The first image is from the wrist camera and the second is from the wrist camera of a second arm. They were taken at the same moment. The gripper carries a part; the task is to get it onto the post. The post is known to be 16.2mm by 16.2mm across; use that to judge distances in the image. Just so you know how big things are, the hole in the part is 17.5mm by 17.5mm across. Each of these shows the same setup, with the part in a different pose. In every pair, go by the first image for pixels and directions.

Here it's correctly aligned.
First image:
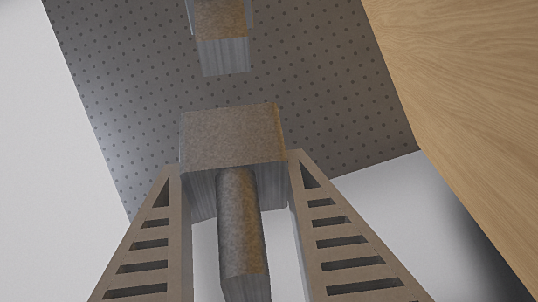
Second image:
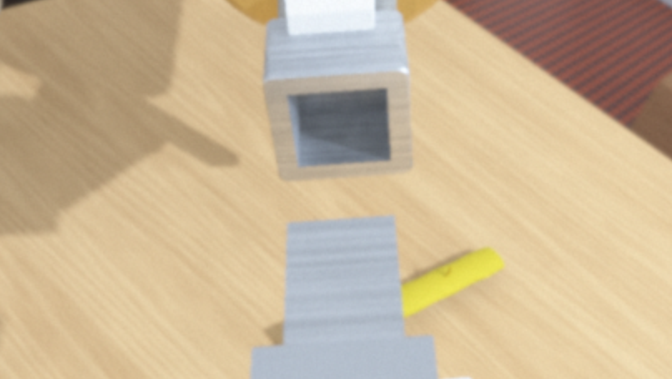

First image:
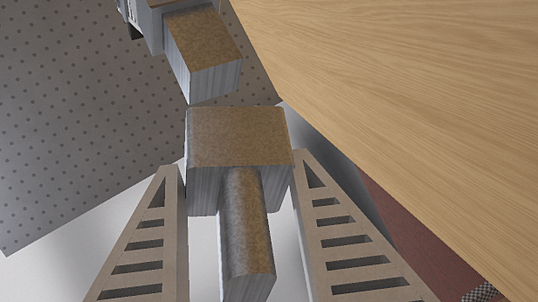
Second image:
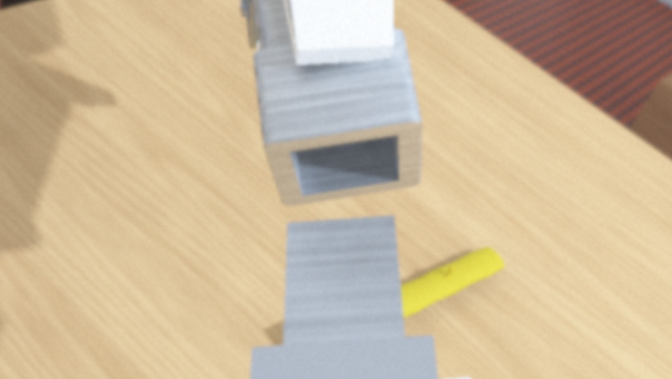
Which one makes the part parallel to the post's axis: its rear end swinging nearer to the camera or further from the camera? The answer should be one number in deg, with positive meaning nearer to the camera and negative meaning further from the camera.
-12

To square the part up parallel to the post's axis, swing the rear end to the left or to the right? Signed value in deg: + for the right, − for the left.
17

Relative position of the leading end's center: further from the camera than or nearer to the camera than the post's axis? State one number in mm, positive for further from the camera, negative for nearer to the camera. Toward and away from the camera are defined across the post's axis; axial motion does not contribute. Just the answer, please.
0.3

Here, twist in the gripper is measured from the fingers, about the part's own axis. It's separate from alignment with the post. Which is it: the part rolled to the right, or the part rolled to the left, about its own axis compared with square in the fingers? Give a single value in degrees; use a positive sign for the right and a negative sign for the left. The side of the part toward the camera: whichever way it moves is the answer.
10

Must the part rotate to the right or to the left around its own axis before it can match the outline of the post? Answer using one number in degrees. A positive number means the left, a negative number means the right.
1

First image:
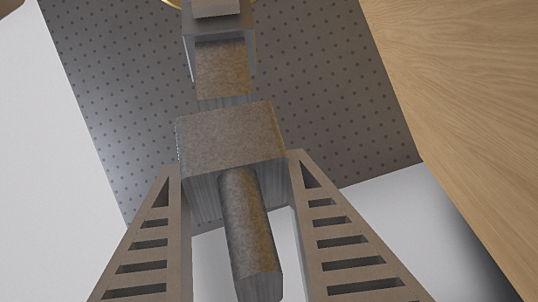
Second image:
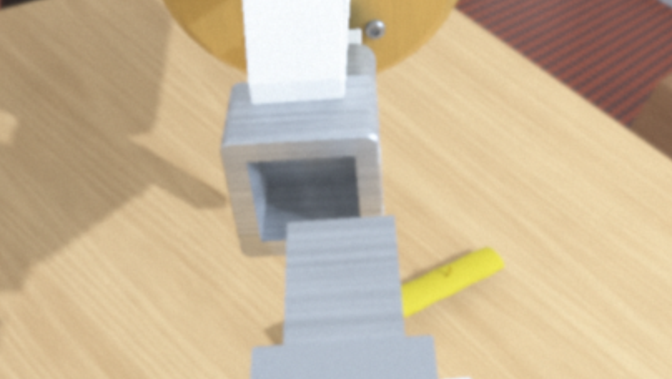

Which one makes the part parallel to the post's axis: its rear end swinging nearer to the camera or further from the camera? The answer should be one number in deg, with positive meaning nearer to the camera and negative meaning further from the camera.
1

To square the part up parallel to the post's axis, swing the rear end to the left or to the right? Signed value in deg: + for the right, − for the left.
-6

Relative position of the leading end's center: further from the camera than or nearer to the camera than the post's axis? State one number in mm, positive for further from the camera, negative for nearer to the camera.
-6.1

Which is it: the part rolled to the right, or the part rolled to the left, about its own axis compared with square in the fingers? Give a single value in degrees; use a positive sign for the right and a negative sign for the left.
0

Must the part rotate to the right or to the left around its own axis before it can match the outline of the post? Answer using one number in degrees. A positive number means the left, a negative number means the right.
0

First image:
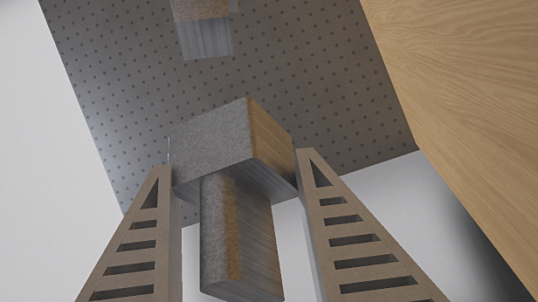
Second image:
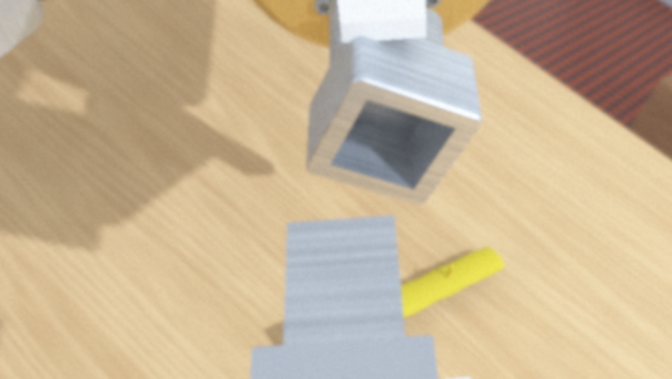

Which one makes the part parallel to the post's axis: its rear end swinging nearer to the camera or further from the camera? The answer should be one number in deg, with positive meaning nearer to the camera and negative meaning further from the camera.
2

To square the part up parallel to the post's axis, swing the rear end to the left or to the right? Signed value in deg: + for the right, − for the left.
1

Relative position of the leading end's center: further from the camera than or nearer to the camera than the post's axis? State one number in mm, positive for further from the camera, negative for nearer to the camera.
8.7

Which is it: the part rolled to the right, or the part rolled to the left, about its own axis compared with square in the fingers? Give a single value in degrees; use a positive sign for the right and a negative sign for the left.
-27

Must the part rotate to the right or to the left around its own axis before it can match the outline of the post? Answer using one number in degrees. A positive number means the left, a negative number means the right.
-27

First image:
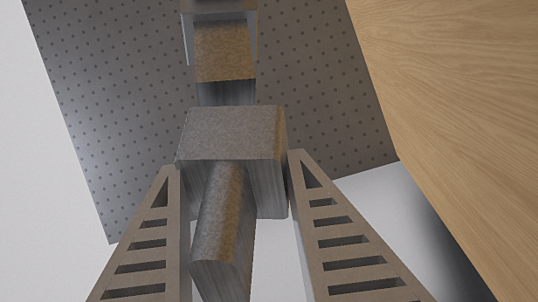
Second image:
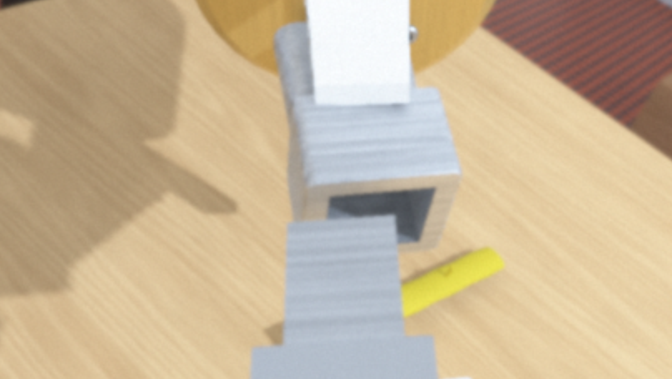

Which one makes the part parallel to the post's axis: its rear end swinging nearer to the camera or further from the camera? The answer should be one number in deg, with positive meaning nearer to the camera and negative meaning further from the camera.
-8

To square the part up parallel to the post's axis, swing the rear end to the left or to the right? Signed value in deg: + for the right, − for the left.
11

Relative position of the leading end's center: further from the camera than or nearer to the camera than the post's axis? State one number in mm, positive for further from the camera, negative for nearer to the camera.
5.5

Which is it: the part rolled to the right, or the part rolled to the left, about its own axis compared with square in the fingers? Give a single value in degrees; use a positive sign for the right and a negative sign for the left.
-4

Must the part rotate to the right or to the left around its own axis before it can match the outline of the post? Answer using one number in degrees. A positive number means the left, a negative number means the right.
-8

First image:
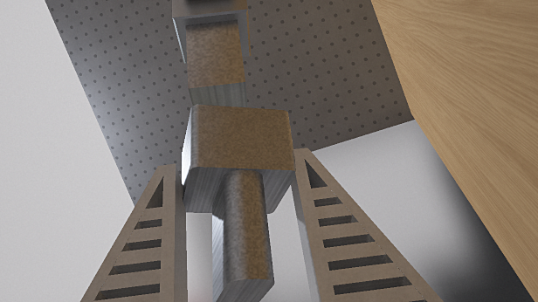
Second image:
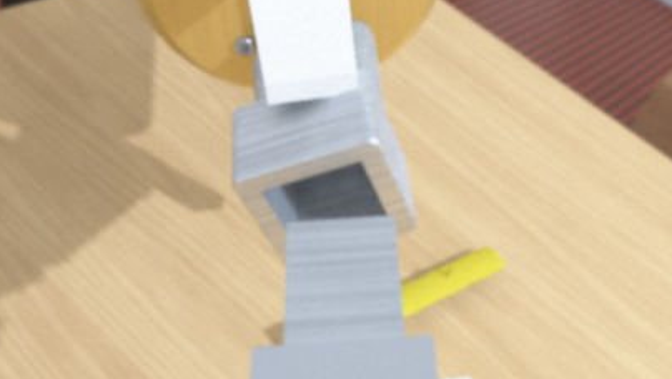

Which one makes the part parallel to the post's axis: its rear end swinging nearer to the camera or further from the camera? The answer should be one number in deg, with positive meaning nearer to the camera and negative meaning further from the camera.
-3

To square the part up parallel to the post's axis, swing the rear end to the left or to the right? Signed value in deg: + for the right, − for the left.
2

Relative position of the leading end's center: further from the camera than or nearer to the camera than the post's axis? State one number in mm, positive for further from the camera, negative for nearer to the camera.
-2.8

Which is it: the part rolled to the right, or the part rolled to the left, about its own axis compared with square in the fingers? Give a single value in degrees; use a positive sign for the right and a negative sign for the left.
15

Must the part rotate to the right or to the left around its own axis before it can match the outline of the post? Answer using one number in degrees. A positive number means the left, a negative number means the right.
15
